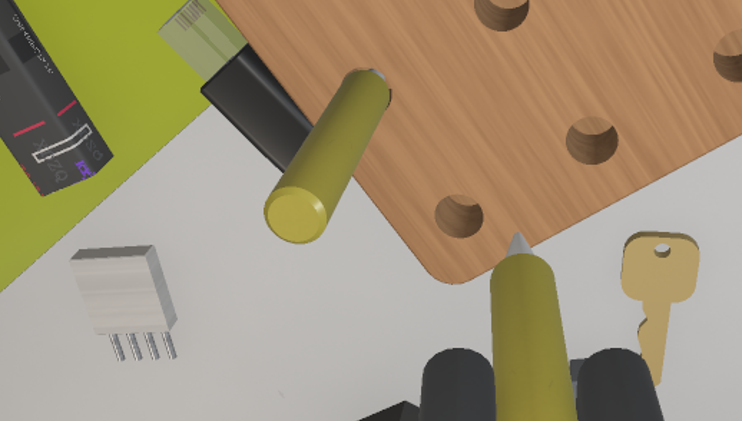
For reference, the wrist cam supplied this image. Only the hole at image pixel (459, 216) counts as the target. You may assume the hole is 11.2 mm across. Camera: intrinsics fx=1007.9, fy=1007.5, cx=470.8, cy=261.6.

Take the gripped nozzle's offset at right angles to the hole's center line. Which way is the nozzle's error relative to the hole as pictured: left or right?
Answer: Right
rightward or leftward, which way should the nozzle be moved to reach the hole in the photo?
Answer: leftward
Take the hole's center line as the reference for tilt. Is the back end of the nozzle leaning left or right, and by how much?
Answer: Right, 6°
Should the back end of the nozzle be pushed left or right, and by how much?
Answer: Left, 6°
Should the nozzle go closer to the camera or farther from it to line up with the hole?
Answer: Farther
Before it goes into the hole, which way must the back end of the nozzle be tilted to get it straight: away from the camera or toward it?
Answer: The back end must be tilted 5° away from the camera.
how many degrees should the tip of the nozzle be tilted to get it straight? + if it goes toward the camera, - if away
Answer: +5°
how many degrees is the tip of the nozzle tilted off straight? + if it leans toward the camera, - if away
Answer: -5°
